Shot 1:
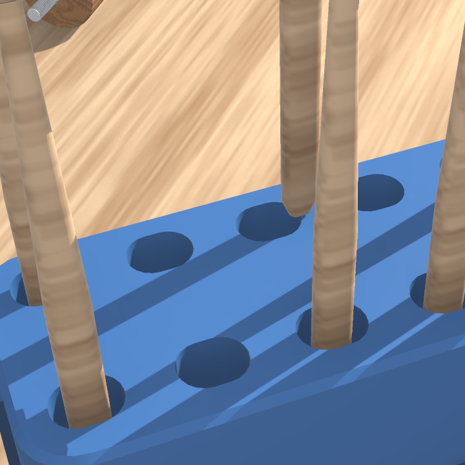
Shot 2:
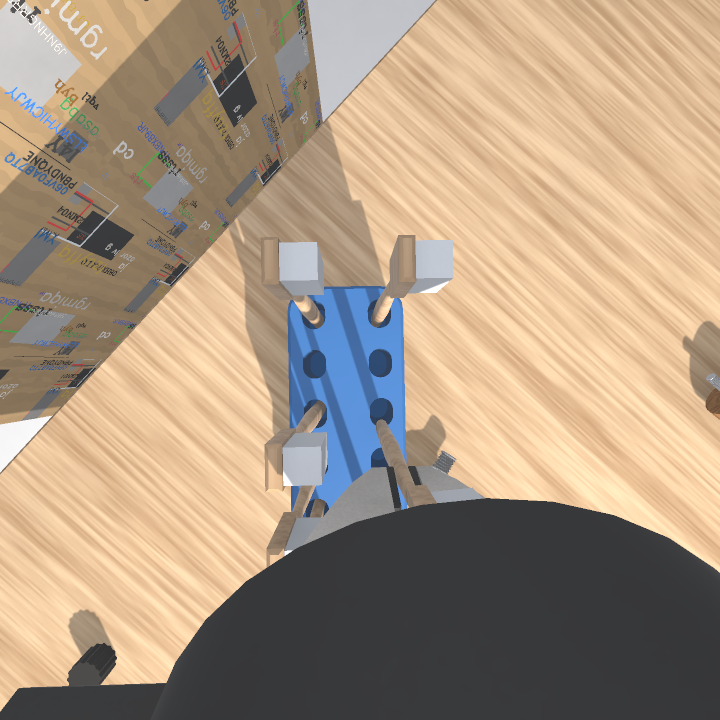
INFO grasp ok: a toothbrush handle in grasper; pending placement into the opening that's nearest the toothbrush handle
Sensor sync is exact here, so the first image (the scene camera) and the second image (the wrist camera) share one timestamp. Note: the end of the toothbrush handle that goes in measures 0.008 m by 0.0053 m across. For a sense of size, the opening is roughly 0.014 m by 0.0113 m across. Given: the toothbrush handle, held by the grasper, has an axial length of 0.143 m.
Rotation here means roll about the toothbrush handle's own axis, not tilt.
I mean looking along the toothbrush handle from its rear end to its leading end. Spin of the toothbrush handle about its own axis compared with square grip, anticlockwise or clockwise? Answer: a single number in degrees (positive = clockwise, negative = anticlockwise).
-4

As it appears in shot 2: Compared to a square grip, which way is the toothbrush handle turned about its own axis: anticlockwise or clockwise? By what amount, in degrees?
4 degrees anticlockwise

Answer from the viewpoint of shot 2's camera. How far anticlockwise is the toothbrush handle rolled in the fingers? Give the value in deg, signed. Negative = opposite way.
4
